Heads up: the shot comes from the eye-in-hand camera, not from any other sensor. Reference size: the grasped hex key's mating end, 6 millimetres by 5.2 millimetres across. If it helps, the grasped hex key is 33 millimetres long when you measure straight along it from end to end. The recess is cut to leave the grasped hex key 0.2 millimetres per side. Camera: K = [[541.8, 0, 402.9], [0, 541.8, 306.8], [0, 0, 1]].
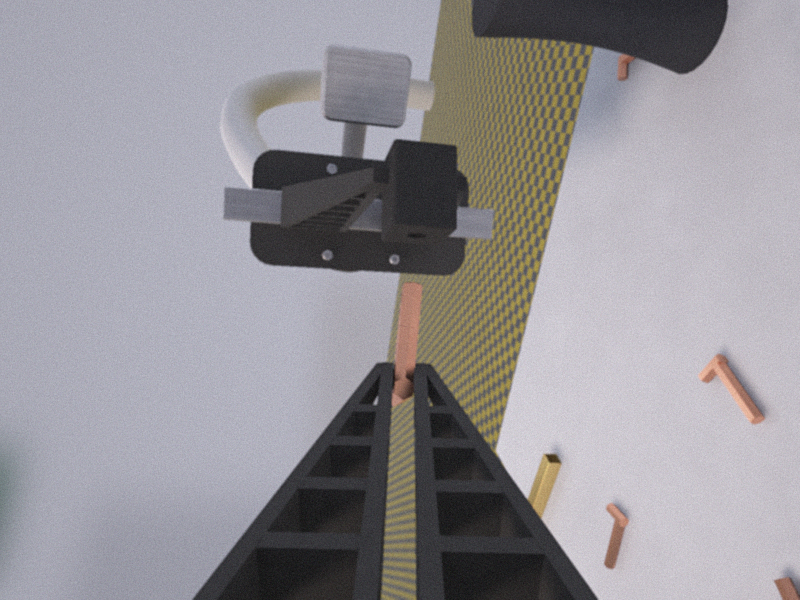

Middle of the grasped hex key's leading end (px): [412, 285]
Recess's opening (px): [417, 235]
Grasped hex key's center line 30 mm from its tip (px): [402, 390]
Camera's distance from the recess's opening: 15.6 cm
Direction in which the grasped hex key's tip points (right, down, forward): [0.10, -0.94, 0.32]
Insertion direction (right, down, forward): [0.02, -0.99, 0.12]
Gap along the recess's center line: 14.2 mm
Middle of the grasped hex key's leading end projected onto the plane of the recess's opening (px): [413, 236]
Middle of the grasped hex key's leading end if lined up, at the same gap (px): [416, 284]

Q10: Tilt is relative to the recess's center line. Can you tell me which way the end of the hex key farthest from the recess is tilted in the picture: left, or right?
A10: Left

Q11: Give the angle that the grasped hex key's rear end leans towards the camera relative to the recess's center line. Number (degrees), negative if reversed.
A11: +12

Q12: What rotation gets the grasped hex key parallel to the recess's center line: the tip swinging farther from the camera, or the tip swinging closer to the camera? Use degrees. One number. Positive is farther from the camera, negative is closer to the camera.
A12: -12
